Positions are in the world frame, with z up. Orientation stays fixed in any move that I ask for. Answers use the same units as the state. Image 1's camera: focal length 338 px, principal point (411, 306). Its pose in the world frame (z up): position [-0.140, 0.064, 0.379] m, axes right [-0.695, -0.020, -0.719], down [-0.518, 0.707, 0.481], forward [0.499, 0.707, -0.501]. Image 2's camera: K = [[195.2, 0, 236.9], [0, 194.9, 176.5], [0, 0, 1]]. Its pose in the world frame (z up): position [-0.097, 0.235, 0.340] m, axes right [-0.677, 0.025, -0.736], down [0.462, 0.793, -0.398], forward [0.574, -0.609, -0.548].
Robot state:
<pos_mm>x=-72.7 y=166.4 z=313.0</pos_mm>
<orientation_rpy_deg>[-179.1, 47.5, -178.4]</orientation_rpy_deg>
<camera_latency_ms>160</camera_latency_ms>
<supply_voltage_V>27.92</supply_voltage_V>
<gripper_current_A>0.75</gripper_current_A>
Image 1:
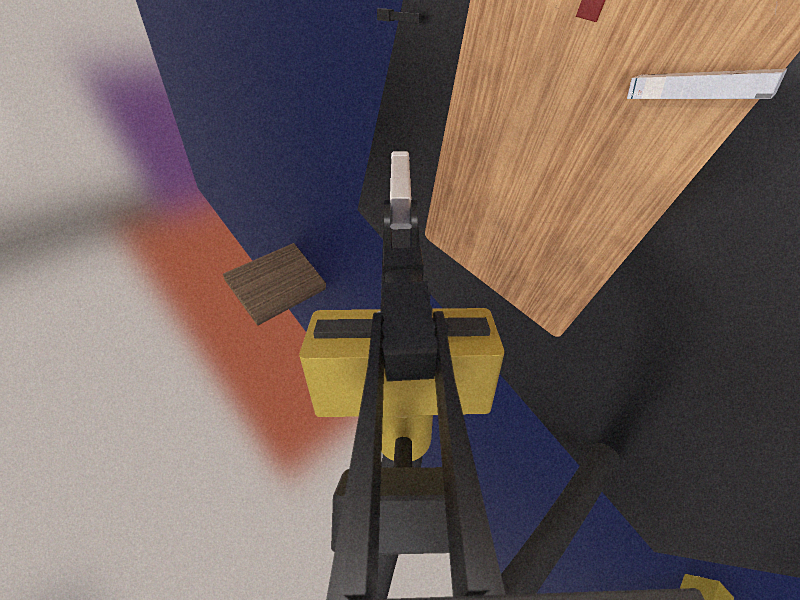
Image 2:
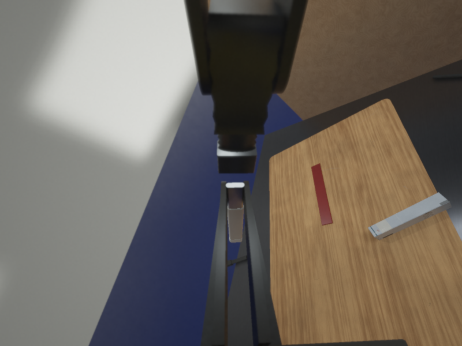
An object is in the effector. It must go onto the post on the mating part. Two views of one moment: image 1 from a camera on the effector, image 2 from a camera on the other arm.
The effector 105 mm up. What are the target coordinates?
x=-72.7 y=166.4 z=418.0
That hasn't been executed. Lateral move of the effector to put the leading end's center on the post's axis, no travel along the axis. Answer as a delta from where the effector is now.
x=0.3 y=-3.3 z=0.4
